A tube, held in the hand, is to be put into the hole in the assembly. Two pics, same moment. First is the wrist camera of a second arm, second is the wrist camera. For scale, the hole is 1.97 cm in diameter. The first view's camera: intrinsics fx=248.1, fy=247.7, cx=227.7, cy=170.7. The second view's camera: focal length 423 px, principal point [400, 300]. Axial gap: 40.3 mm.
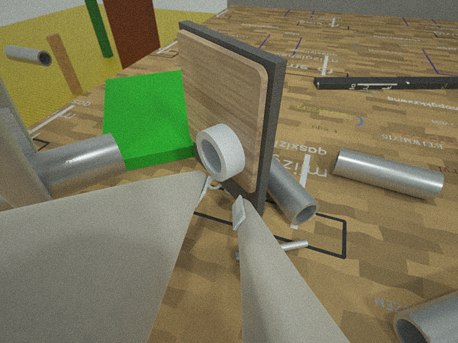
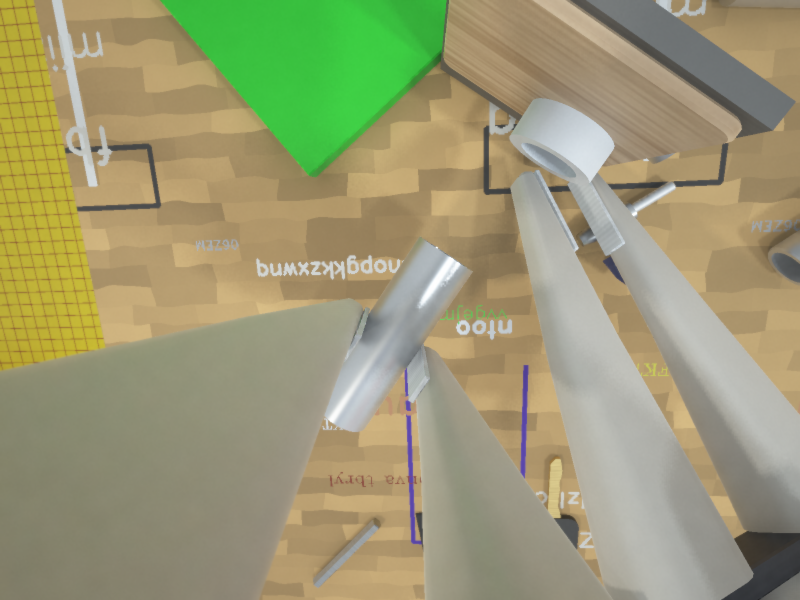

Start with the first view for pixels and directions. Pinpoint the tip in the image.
[117, 153]
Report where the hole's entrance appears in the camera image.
[210, 157]
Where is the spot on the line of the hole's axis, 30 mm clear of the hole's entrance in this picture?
[157, 181]
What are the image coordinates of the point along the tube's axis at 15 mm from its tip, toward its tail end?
[81, 165]
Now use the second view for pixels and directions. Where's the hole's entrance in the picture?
[548, 160]
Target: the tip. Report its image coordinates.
[446, 253]
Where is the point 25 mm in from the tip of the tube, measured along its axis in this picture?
[400, 321]
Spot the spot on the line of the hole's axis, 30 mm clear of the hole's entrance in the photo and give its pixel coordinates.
[493, 242]
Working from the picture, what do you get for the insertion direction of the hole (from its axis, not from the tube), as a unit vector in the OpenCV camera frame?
[0.52, -0.82, -0.23]
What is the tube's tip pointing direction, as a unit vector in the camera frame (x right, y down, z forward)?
[0.54, -0.82, -0.17]
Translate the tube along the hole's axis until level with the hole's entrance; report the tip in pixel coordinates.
[525, 131]
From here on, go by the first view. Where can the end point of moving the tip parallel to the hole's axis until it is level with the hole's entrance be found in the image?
[195, 123]
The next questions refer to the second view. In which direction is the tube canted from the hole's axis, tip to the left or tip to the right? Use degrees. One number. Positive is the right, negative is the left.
0.7
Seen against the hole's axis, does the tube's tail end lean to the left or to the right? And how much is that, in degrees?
0.7° left
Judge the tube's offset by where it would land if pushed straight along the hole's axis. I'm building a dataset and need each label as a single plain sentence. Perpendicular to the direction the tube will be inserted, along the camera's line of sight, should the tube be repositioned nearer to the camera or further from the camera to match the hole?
It should be repositioned further from the camera.
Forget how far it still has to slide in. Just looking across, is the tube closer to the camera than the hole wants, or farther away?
closer
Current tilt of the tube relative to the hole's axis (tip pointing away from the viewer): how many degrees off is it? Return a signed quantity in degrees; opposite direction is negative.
3.6
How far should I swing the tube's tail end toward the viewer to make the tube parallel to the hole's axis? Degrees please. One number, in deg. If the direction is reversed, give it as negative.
-3.6
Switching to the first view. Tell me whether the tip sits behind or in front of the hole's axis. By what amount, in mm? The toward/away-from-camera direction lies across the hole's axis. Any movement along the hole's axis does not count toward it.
0.4 mm behind
